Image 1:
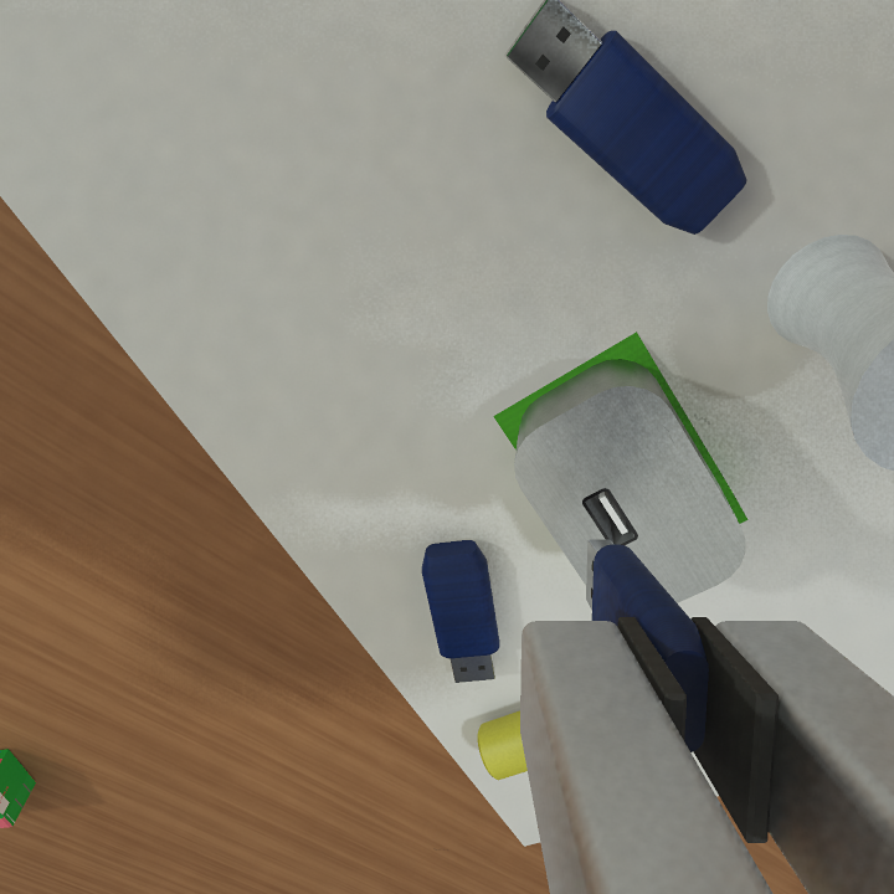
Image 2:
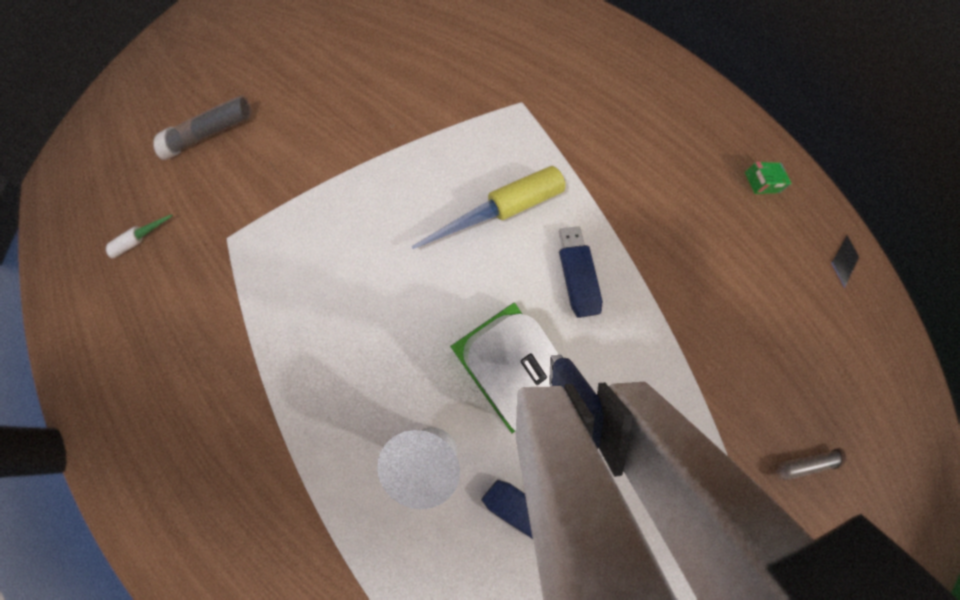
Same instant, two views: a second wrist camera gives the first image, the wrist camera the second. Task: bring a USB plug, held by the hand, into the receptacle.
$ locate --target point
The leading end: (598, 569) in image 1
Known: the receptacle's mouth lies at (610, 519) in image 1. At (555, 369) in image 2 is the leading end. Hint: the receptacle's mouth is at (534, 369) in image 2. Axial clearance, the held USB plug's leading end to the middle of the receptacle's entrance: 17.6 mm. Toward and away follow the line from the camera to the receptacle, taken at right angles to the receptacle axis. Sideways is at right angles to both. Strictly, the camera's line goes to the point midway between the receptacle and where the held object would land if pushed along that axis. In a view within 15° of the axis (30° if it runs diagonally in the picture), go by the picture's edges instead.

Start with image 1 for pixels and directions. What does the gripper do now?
Tilt the USB plug's rear end 10° to the left and 11° away from the viewer, pivoting on its leading end. Twist it 33° anticlockwise, as seen from its rear end. Shift the USB plug 4 mm to the right and 1 mm toward the viewer. Then guide it straight in.
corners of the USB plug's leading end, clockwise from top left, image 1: (587, 539), (611, 539), (609, 599), (585, 599)
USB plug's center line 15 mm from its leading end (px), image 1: (616, 598)
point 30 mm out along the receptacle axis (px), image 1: (622, 597)
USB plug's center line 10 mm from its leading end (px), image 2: (560, 378)
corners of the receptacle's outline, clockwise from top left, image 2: (521, 361), (530, 354), (546, 377), (537, 384)
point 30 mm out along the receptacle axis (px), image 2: (558, 380)
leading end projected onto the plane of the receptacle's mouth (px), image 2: (541, 364)
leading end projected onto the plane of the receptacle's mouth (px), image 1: (593, 527)
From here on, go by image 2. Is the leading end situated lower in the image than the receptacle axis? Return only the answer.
no
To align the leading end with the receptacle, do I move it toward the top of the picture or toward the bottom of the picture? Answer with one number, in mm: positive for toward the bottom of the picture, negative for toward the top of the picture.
3
